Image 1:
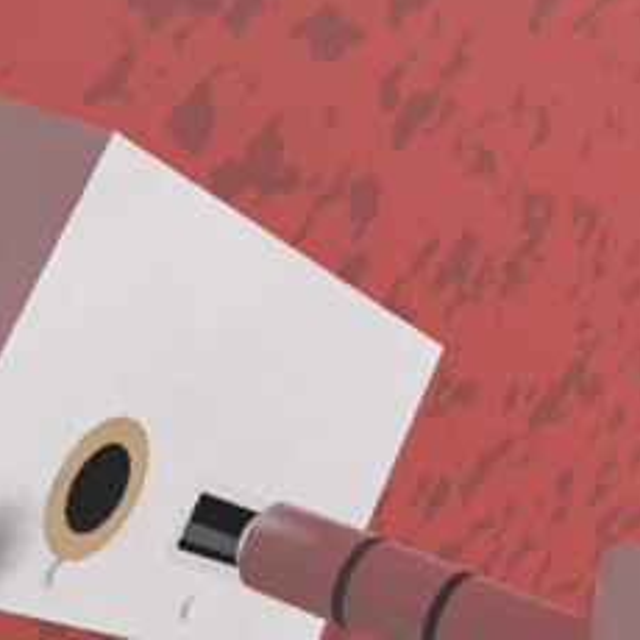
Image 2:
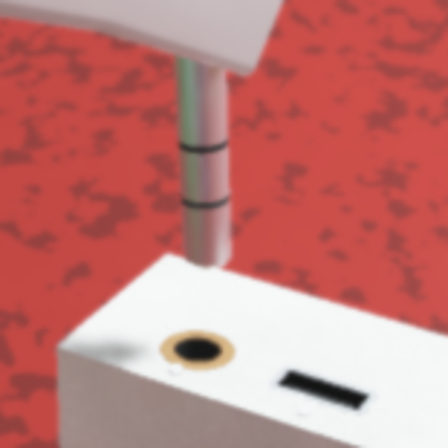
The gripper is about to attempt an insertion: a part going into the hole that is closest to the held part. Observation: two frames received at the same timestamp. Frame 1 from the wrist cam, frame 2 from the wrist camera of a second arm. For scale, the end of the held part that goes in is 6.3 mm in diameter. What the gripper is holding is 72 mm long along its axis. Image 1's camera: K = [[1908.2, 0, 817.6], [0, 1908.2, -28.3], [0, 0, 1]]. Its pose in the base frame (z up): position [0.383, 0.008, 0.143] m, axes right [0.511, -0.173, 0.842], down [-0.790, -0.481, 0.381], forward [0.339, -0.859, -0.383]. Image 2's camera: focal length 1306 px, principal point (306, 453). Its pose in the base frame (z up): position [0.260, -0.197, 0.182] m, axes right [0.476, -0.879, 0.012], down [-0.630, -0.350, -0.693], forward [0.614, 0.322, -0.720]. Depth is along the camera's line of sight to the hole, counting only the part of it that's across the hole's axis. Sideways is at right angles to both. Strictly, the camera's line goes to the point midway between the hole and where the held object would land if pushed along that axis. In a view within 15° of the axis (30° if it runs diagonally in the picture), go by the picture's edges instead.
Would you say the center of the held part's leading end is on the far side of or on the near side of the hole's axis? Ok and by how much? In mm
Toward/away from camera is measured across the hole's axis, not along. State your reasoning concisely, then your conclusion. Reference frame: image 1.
Image 1: leading end at (259, 540), hole at (98, 488)
Image 2: leading end at (207, 262), hole at (197, 350)
Let g be the gap along the axis, d the offset away from image 1's camera, and s the offset downward in image 1
s ≈ -0.7 mm
In image 1 it looks 11.6 mm out along the axis: 0.83 g + 0.55 d = 11.6
In image 2 it looks 0.7 mm across the axis (right is positive): 0.89 d - 0.46 s = 0.7
Solving: g = 13.7 mm, d = 0.4 mm
Answer: far side, 0.4 mm
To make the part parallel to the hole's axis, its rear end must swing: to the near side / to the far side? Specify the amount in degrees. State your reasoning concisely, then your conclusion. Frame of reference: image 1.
If it were straight, the part would be seen about 61° from end-on
It's seen about 56° from end-on
Its rear end leans 61 - 56 = 5° to the near side, so its leading end points to the far side
Answer: far side, 5°
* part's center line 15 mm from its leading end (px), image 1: (432, 610)
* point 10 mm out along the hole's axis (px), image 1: (209, 532)
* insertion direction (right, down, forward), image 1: [-0.92, -0.23, 0.33]
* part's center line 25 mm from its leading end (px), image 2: (200, 78)
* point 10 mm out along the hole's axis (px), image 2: (200, 287)
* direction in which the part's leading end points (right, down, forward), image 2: [-0.01, 0.82, 0.57]
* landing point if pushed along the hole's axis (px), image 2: (203, 348)
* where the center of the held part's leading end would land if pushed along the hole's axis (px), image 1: (106, 480)
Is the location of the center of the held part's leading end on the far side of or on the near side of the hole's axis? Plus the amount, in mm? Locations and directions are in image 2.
far side, 0.4 mm
